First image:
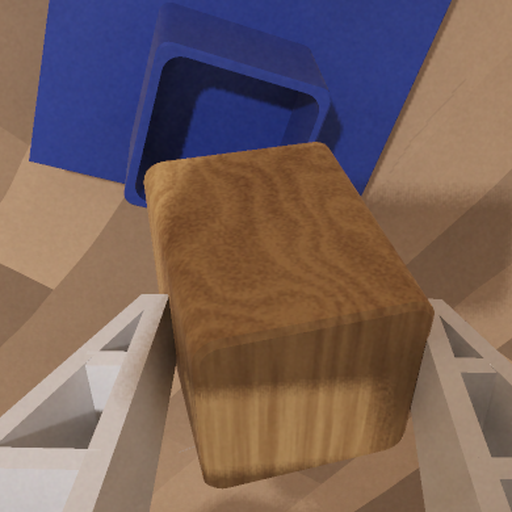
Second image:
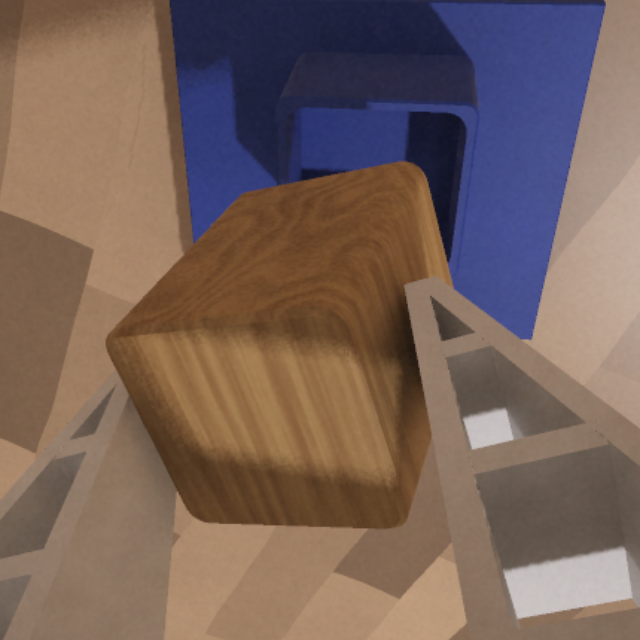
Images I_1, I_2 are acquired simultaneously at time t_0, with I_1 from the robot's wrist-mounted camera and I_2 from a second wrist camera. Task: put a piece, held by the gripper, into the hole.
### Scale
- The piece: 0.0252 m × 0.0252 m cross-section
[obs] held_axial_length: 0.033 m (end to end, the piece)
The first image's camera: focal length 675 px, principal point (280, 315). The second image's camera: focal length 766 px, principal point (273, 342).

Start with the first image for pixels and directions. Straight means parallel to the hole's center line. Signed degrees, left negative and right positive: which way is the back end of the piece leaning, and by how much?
+9°

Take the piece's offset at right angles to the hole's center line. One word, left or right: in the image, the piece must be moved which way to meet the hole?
left

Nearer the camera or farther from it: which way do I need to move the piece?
Nearer the camera.

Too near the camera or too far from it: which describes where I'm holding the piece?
Too far from it.

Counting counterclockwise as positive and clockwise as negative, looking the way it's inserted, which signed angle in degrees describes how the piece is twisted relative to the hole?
19°

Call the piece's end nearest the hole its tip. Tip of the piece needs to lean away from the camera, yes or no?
Yes

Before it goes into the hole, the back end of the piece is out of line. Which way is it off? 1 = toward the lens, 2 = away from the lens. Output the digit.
2
